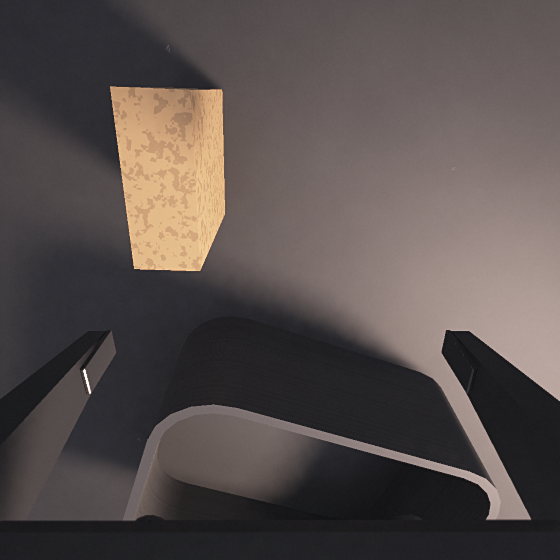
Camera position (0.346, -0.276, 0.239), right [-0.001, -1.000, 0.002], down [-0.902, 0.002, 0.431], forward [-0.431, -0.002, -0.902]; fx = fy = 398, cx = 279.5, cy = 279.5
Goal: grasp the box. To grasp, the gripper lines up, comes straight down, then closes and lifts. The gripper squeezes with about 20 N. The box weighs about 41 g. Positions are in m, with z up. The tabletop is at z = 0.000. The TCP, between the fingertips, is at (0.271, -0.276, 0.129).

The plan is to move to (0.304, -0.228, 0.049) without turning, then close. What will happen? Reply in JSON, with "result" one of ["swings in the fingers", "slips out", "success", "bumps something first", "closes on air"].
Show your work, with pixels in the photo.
Open fingertips: (61, 187) and (291, 187)
Their height above the table: 0.049 m
Way in: clear.
The fingers overlap it by 0.037 m from their tips.
Width at the pads: 0.027 m
Once gripped, the pads press on it head-on.
Weight: about 41 g
Center of mass: (183, 168), 0.008 m horizontally from the middle of where it's gripped
The pads can hold that.
Answer: {"result": "success"}
